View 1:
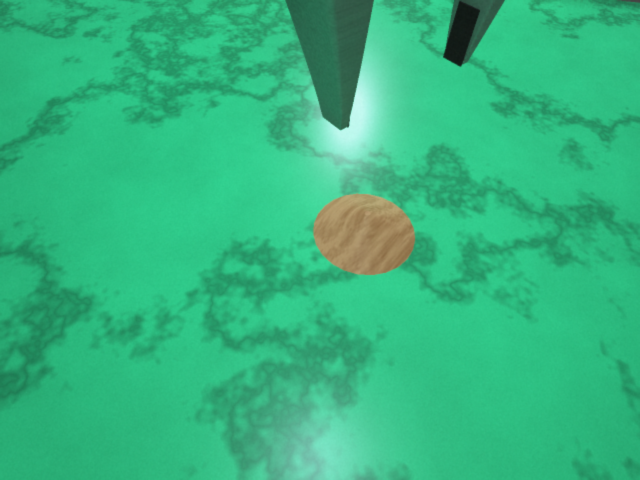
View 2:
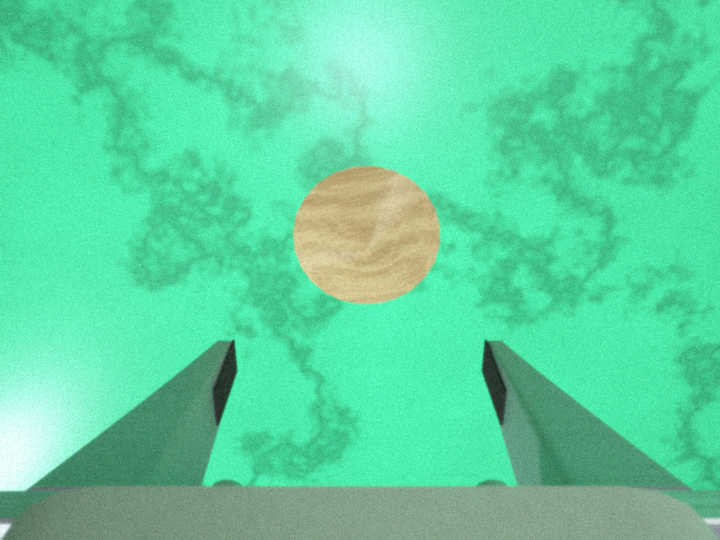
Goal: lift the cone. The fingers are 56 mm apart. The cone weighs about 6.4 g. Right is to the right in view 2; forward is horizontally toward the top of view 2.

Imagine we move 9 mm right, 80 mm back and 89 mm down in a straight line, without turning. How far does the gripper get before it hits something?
About 110 mm
